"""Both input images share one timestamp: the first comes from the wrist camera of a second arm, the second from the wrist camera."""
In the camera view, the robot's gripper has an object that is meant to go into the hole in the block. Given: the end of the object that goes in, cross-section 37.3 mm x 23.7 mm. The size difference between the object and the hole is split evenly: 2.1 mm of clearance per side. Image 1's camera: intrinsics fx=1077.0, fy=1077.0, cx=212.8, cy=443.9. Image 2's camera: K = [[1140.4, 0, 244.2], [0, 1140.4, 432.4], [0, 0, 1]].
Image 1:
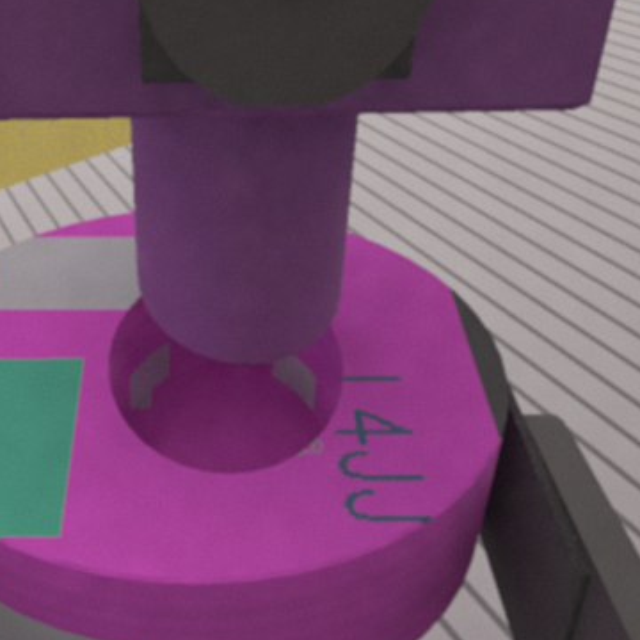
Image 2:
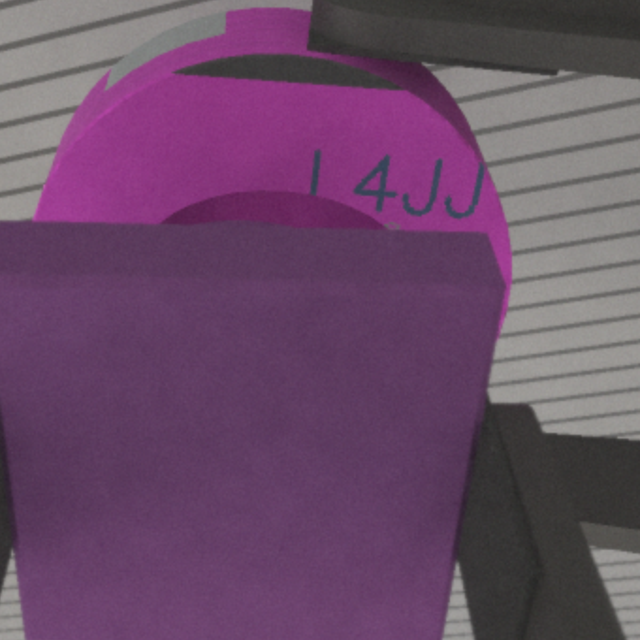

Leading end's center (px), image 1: (238, 269)
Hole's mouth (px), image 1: (225, 357)
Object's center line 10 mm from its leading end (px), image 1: (240, 192)
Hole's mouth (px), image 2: (275, 277)
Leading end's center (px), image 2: (241, 296)
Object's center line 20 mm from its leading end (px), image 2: (239, 374)
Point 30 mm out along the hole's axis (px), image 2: (277, 390)
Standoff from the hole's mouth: 9.0 mm
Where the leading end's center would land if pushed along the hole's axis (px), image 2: (242, 266)
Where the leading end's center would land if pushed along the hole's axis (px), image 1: (236, 333)

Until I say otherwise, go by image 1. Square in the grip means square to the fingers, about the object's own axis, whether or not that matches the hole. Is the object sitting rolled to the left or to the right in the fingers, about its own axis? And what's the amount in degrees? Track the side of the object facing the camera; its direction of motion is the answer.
0°

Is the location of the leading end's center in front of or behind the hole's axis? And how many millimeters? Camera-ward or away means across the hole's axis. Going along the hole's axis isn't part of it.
Behind, 5.1 mm

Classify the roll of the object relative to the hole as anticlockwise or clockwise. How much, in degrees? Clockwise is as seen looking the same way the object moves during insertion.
Anticlockwise, 3°

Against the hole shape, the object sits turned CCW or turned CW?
CCW

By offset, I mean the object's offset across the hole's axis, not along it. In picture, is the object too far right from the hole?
Yes

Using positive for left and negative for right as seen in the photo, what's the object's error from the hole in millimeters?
-1.3 mm

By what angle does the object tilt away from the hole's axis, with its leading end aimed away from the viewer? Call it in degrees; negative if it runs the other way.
0

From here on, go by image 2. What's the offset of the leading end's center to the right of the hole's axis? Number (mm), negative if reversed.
-4.9
